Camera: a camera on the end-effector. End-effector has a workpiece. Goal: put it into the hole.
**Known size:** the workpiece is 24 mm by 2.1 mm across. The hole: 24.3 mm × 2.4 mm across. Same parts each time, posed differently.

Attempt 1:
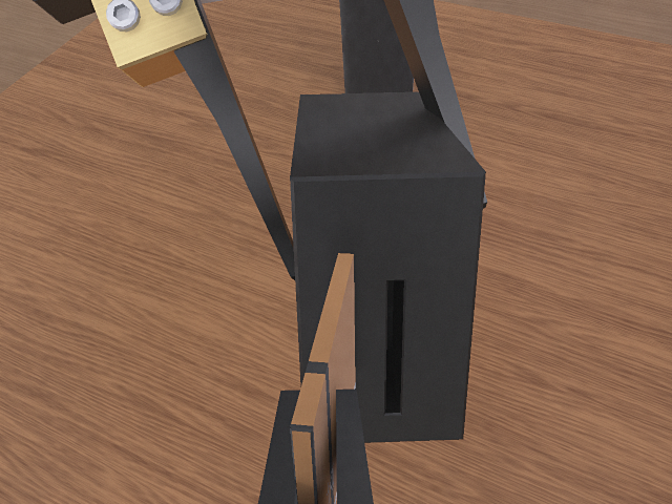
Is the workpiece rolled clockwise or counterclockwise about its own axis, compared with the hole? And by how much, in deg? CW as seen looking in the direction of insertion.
0 degrees
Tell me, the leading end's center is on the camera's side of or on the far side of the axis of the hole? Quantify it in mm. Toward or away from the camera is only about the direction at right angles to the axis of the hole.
8 mm to the camera's side
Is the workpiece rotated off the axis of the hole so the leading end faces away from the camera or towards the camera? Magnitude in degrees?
5 degrees towards
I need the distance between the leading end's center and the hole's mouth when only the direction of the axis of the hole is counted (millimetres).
3

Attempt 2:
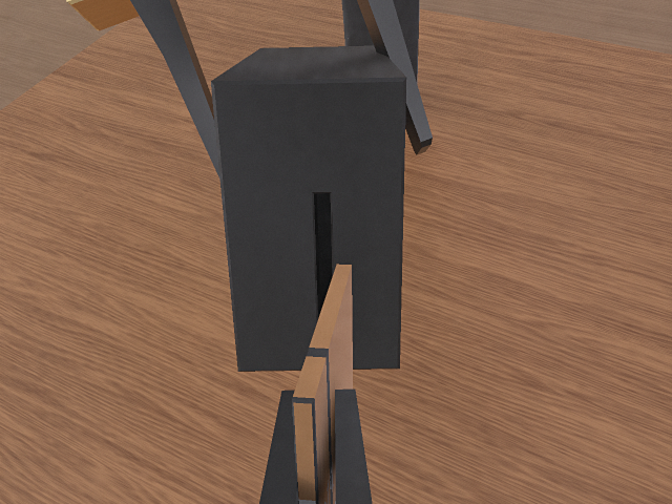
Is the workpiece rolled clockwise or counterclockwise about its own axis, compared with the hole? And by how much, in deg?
0 degrees
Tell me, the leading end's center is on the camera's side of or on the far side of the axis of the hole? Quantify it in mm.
8 mm to the far side
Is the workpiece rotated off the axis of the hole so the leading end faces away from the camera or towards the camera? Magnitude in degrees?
0 degrees
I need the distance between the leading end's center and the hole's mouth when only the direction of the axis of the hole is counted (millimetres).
8
